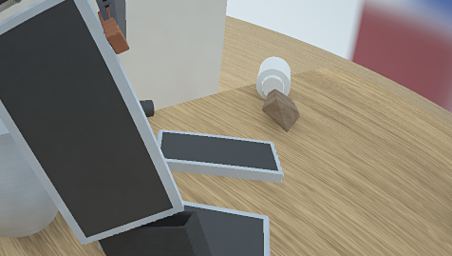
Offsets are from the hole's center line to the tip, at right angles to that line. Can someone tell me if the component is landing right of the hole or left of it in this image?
It's landing left of it.

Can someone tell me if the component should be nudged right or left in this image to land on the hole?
It should be nudged right.

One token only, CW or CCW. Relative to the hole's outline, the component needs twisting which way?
CW

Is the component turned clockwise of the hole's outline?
No.

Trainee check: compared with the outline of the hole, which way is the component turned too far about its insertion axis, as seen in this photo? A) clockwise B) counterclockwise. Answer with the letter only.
B

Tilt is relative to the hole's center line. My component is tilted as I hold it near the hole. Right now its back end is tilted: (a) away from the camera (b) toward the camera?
b

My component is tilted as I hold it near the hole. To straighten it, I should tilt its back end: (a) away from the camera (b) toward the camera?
a

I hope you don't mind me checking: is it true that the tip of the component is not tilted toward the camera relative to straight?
Yes

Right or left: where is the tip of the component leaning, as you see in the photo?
right

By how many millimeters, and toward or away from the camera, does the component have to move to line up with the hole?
5.5 mm away from the camera.

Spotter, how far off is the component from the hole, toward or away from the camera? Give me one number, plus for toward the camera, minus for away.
+5.5 mm

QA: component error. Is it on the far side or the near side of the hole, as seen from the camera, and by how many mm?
Near side, 5.5 mm
